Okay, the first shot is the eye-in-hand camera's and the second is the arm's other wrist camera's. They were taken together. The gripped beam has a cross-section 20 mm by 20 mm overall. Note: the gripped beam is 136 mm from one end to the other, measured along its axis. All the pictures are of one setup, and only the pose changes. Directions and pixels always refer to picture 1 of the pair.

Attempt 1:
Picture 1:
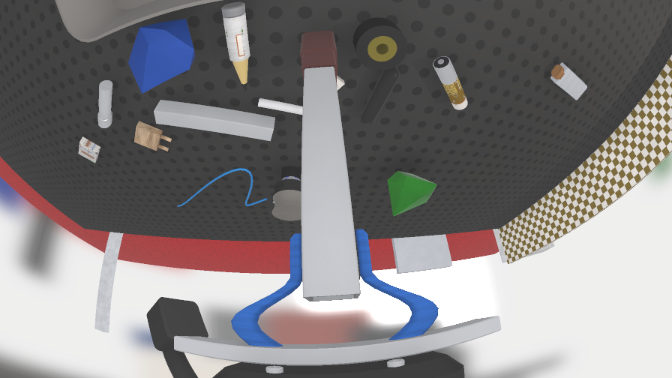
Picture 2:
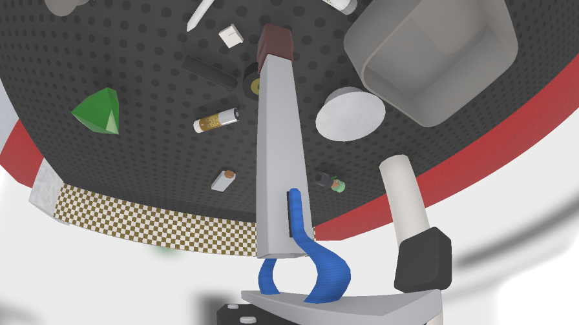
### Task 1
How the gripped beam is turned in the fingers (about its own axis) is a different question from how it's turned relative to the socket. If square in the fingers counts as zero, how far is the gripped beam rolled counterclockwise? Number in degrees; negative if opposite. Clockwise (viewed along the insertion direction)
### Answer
0

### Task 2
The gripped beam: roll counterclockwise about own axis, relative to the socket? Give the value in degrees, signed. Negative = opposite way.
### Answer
0

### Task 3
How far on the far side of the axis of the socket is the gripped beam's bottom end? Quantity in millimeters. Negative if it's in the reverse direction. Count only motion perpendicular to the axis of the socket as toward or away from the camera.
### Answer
0

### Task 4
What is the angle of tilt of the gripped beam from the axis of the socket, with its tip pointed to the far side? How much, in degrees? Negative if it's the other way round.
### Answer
0

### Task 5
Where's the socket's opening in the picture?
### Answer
(320, 78)

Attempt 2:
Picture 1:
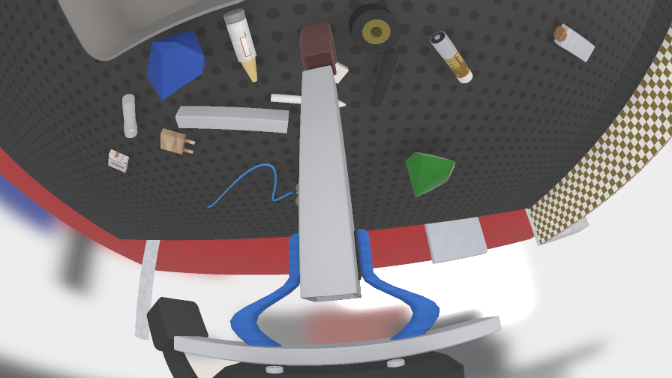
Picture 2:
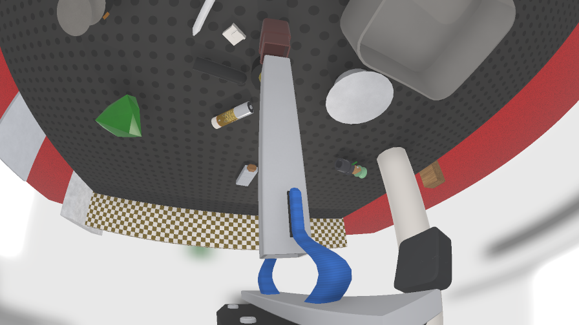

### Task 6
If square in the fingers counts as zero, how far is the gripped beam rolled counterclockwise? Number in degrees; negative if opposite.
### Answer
9

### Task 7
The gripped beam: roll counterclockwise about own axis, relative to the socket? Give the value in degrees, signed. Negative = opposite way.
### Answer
0

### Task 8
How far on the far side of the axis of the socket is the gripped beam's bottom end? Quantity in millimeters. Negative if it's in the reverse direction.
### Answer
0

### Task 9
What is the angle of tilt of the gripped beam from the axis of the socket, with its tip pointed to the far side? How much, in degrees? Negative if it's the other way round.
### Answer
0

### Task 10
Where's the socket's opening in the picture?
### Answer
(319, 65)

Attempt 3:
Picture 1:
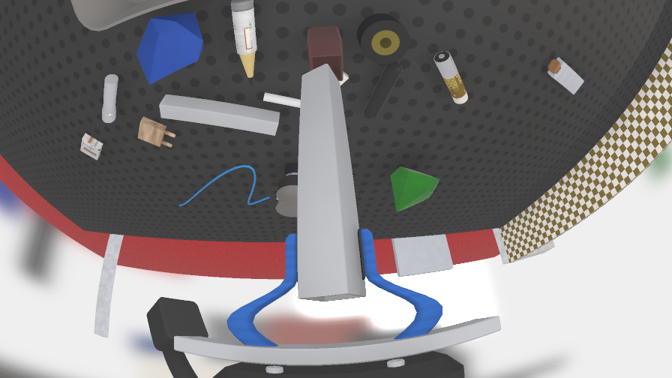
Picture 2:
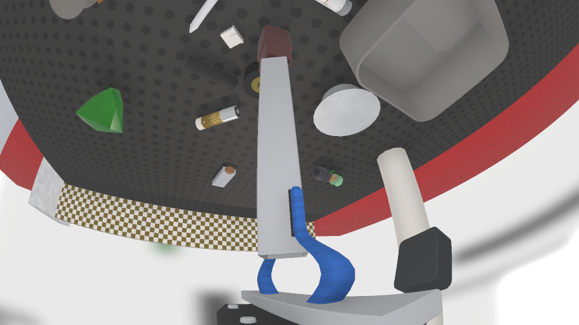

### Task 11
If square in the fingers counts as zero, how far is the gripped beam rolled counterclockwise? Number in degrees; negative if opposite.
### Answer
25

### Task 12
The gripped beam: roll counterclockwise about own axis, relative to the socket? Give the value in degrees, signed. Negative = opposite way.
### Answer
25

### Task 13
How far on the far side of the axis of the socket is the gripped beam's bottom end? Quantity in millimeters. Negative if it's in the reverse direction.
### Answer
2

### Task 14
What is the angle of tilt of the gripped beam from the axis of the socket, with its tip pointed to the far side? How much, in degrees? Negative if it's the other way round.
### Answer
-1

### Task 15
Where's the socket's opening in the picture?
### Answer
(327, 68)

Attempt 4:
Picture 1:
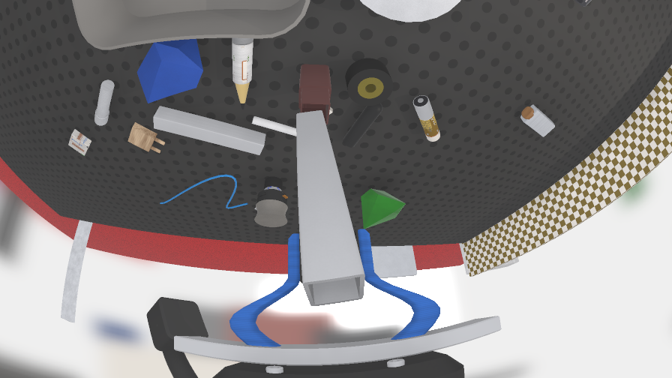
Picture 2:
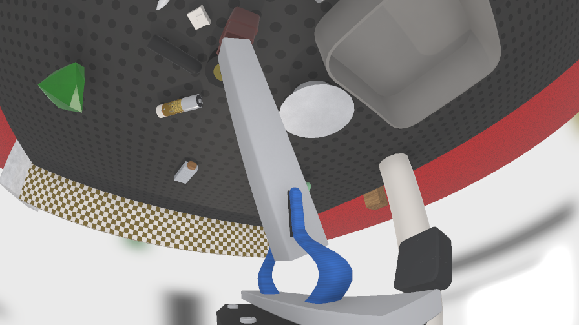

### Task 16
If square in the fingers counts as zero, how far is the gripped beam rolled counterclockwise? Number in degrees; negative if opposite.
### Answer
1

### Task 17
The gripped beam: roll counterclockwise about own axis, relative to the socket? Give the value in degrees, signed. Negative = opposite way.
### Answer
8

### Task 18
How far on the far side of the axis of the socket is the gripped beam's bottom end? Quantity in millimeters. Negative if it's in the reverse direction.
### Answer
0

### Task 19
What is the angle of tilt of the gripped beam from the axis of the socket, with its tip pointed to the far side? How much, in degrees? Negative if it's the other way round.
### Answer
19

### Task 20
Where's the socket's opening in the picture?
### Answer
(314, 114)
